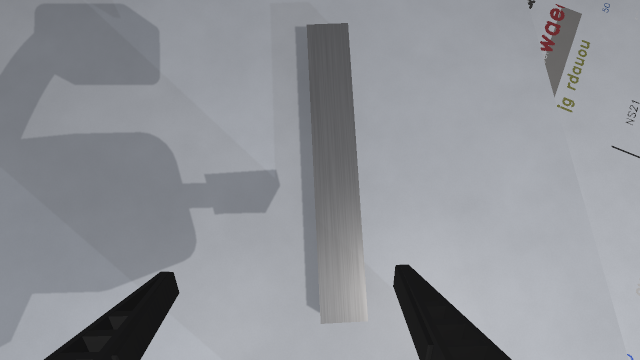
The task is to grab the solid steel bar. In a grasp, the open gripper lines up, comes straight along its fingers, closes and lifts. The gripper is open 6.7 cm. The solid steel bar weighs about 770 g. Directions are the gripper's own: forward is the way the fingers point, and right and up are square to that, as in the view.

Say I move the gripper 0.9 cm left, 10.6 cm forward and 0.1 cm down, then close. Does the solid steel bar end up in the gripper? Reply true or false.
false
